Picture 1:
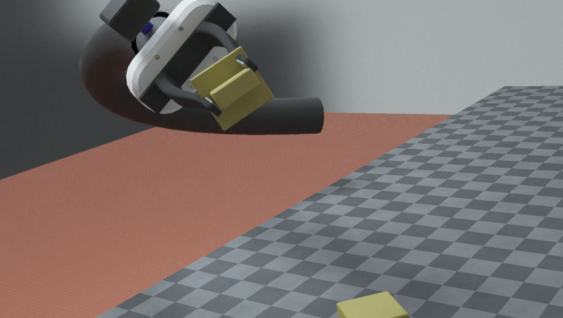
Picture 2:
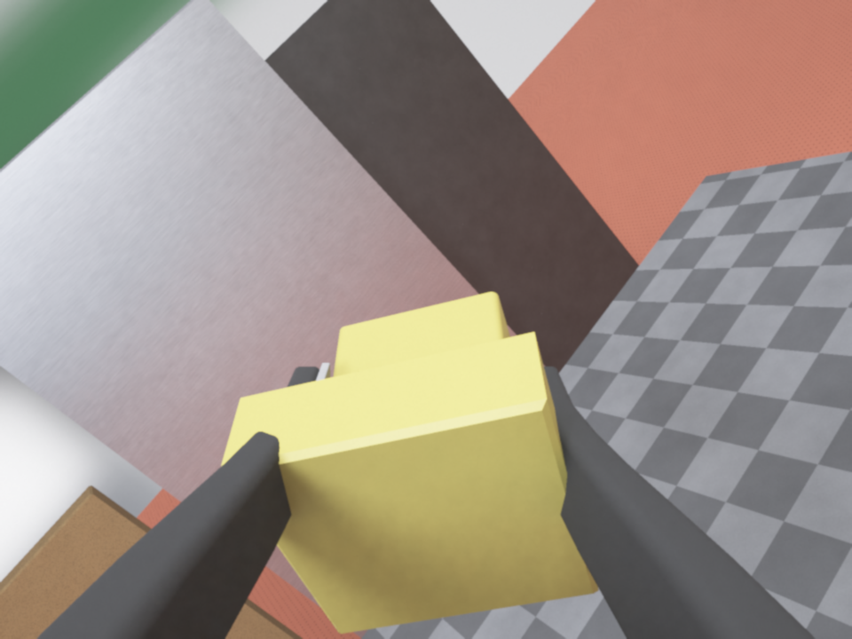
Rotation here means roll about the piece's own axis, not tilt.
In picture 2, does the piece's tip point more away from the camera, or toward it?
Away

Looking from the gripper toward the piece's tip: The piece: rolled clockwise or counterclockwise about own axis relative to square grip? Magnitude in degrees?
Counterclockwise, 17°

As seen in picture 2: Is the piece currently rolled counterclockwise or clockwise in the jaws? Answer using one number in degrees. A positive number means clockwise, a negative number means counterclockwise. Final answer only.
-17

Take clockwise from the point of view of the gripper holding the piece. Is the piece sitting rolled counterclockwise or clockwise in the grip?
Counterclockwise
